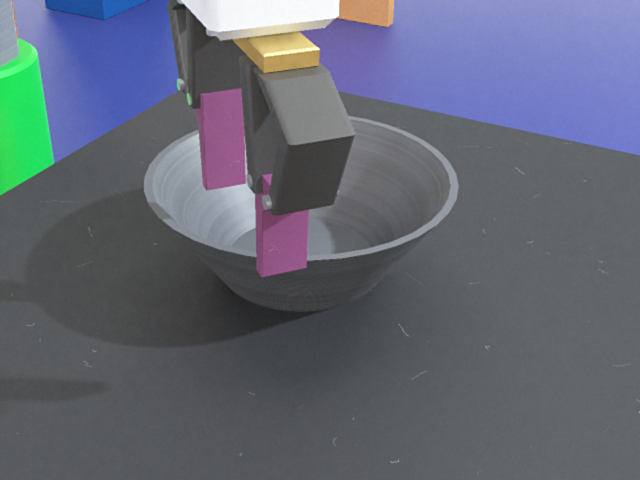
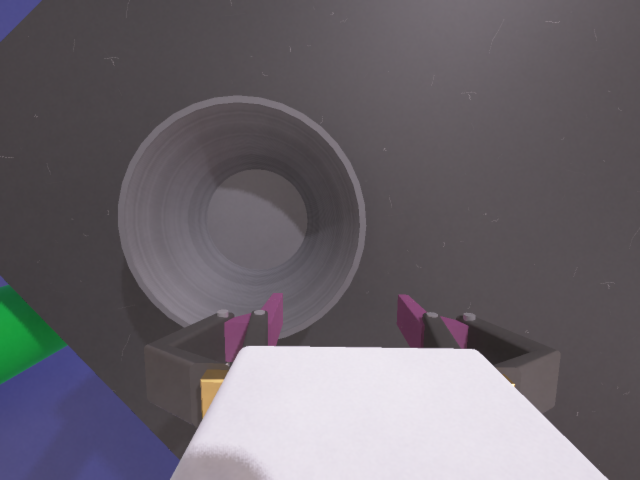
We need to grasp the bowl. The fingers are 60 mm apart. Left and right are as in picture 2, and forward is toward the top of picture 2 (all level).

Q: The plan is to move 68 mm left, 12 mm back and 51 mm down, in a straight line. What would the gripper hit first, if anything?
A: The bowl
